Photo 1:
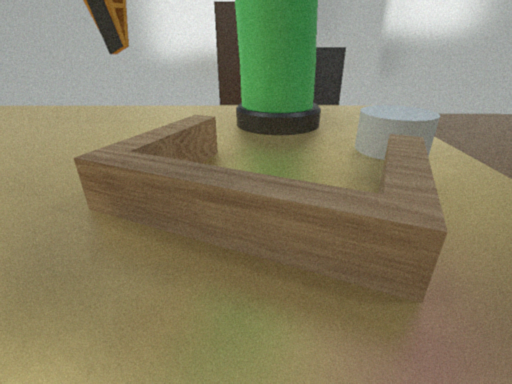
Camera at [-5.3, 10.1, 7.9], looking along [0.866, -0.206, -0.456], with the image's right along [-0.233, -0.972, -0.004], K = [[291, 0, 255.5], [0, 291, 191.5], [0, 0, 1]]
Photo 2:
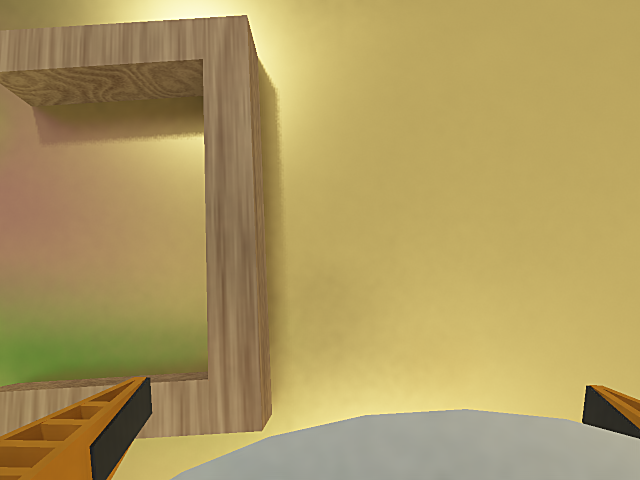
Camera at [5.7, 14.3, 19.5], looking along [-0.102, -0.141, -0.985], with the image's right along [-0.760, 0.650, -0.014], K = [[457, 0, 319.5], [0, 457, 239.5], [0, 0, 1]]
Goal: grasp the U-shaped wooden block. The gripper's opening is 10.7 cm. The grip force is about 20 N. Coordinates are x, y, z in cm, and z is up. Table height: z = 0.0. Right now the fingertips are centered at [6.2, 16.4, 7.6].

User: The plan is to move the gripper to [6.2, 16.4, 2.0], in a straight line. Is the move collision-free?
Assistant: No.

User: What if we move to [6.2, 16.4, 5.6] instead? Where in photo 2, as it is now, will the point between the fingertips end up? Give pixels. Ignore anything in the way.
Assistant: [360, 387]

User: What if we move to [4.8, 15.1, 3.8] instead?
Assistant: [360, 320]

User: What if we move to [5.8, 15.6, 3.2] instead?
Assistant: [348, 350]

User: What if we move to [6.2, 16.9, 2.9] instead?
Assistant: [363, 387]

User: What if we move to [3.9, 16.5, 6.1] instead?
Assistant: [425, 338]

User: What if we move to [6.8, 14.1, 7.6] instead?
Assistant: [290, 341]

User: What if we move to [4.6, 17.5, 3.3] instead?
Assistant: [412, 371]

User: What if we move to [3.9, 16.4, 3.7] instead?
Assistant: [408, 332]
